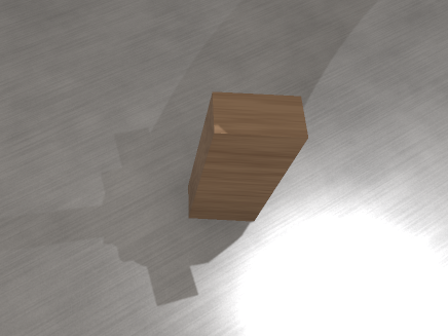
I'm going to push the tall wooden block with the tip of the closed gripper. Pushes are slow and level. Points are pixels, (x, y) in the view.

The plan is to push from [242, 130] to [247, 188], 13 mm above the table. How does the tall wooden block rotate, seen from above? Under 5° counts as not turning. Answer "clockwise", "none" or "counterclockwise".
clockwise
